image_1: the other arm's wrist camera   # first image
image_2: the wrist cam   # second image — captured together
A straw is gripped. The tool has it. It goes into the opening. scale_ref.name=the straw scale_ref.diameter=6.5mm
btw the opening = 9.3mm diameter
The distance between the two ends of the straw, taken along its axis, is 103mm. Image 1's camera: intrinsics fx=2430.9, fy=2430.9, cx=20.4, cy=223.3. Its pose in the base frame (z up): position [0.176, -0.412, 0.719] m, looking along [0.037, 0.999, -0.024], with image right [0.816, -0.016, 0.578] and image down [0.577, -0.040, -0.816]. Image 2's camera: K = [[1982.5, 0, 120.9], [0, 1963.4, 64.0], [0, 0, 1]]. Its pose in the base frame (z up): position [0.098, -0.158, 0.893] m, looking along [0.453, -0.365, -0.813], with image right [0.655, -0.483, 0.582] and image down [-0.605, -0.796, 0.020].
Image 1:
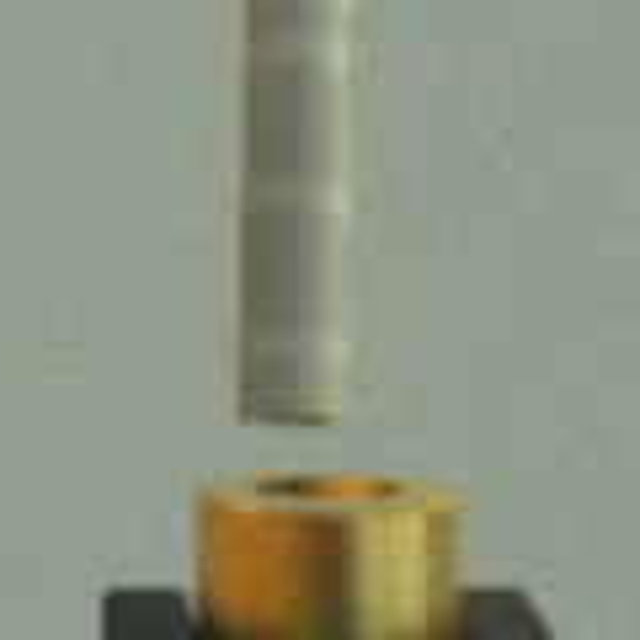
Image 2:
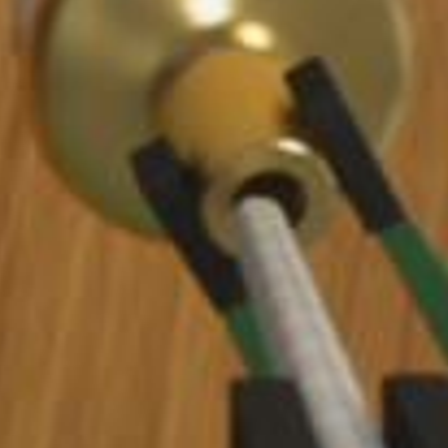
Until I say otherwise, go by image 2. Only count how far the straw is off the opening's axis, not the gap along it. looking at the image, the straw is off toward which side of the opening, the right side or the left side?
the left side

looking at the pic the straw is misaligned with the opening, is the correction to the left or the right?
to the right

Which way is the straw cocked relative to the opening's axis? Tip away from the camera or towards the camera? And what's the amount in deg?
Away, 14 degrees

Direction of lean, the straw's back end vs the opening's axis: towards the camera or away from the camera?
Towards
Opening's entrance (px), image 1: x=326, y=488
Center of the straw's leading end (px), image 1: x=289, y=419
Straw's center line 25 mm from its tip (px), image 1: x=296, y=25
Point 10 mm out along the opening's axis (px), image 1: x=327, y=324
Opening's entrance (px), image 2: x=269, y=204
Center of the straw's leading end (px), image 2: x=256, y=224
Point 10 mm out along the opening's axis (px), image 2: x=284, y=242
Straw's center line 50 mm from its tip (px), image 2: x=302, y=349
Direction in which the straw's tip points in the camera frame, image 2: [-0.02, -0.15, 0.99]
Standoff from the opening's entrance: 4.1 mm
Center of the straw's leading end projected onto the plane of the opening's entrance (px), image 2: x=251, y=209
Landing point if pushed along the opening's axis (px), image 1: x=289, y=487

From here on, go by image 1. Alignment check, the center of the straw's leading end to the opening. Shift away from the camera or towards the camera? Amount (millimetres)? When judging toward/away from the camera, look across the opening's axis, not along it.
Towards, 0.3 mm

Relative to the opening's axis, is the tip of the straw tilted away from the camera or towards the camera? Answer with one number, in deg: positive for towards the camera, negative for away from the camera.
14

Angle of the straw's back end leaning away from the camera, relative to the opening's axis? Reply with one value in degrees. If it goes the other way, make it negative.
14
